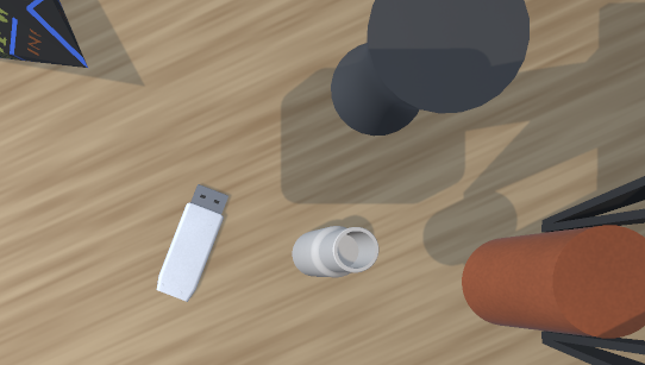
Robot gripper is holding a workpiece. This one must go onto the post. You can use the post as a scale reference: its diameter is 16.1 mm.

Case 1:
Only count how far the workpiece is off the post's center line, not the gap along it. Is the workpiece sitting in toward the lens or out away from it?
out

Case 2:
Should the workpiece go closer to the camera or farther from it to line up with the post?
Closer

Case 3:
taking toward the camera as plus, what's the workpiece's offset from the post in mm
-18.1 mm

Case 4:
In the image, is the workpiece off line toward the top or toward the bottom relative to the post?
Toward the bottom

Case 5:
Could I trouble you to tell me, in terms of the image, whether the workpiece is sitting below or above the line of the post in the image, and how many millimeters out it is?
Below, 10.6 mm

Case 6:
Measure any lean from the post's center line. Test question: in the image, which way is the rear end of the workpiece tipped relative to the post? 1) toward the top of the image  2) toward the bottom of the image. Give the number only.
1

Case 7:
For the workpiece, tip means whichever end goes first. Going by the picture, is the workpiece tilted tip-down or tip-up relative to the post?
tip-down
